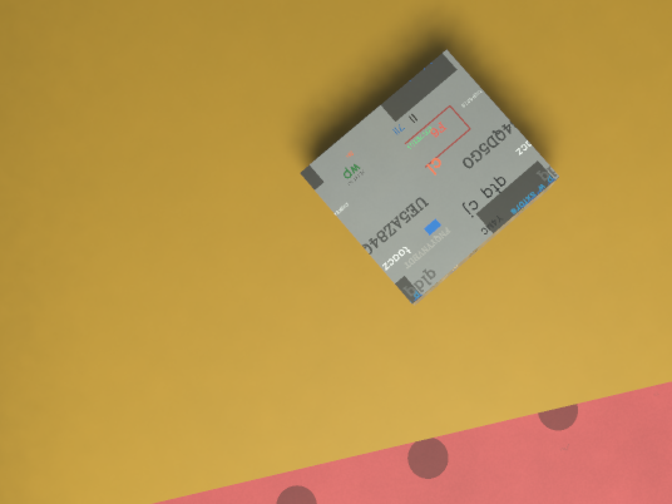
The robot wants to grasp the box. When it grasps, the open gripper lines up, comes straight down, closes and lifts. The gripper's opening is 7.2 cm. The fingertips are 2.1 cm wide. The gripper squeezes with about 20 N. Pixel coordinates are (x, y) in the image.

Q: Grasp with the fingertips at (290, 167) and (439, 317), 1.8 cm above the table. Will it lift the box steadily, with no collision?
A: Yes
